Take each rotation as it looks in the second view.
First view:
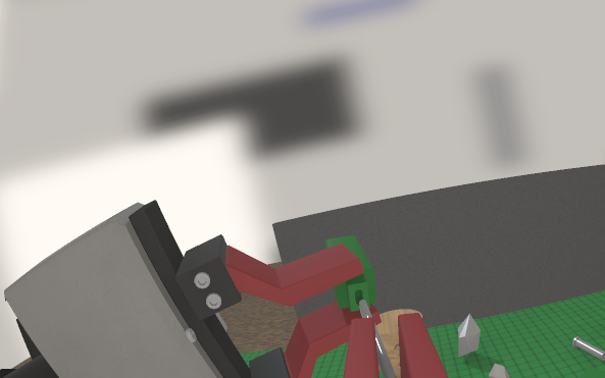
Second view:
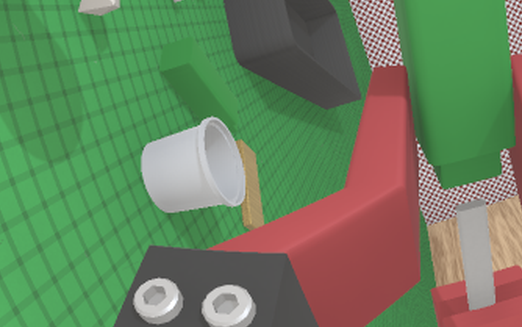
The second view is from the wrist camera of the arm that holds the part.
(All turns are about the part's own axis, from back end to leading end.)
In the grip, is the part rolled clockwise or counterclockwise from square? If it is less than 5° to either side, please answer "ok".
counterclockwise
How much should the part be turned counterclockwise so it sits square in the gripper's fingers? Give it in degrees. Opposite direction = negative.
-13
